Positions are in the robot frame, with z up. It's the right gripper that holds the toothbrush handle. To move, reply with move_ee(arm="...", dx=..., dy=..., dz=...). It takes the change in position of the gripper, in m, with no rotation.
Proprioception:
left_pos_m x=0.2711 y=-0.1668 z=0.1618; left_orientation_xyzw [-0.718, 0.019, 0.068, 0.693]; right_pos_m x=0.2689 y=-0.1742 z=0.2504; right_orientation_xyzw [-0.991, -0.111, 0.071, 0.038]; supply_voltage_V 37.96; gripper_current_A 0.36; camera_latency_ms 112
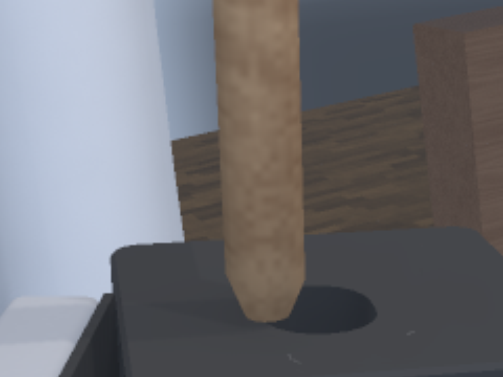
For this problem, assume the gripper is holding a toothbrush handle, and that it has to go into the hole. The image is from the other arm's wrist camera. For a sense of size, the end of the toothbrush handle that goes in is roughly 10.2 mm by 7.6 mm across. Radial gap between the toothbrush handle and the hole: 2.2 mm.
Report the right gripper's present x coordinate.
0.2689 m

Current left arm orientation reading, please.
[-0.718, 0.019, 0.068, 0.693]
